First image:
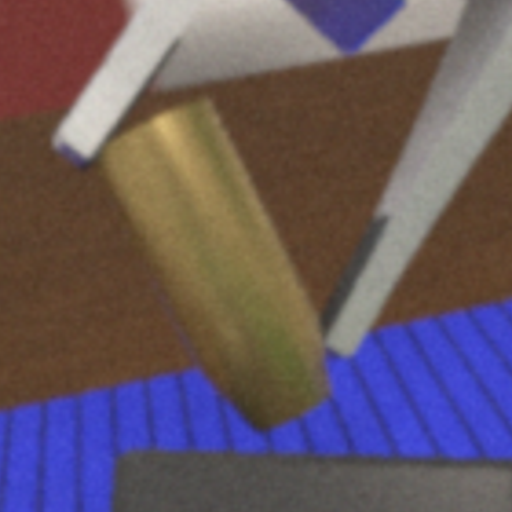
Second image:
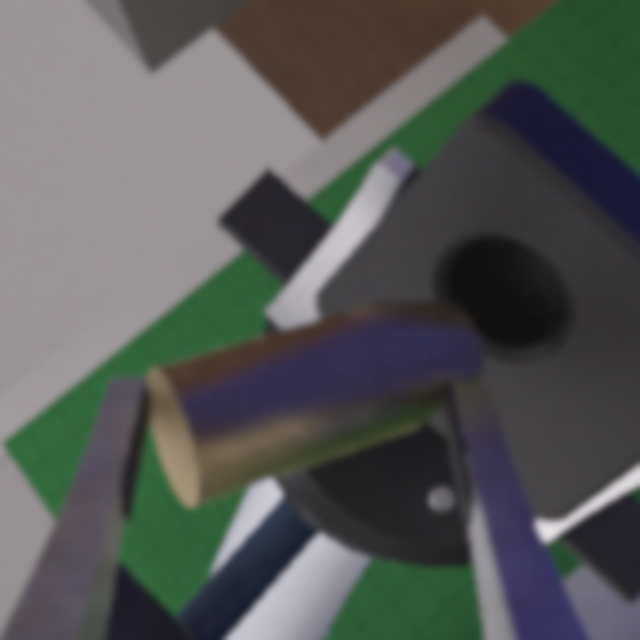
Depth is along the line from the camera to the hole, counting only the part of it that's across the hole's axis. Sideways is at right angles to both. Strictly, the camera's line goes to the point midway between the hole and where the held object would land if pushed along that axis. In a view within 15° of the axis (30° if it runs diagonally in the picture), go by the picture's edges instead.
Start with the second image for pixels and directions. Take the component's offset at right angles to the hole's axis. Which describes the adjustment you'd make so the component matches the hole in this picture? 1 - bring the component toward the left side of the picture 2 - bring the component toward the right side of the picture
2
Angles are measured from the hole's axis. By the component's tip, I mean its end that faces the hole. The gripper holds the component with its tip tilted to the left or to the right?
The tip is tilted to the right.
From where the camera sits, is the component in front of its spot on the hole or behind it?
behind
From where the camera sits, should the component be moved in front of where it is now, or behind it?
in front
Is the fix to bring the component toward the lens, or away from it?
Toward the lens, 5 mm.
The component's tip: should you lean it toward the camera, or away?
away
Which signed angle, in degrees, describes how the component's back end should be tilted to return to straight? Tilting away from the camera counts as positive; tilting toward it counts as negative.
-18°
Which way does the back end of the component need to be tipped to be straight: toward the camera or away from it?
The back end needs to be tipped toward the camera.
